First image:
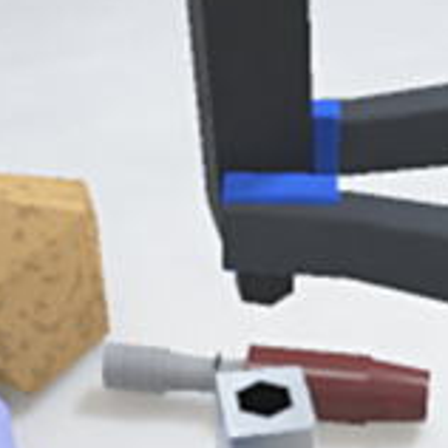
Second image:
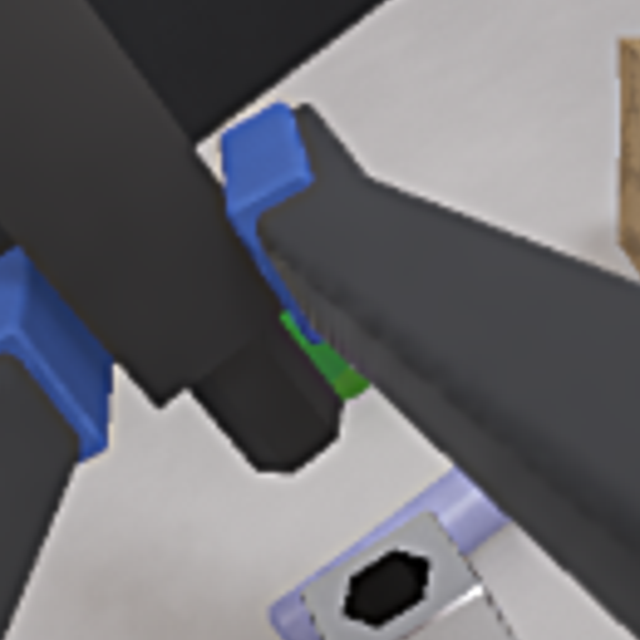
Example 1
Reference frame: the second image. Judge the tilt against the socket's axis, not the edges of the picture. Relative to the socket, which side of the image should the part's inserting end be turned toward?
Left
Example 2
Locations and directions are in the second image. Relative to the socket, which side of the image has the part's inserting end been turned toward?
Right
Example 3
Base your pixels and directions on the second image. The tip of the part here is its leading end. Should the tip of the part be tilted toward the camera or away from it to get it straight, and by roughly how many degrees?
Away from the camera, 4°
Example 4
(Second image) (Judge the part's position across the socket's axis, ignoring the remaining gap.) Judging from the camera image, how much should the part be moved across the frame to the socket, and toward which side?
1.6 mm toward the left
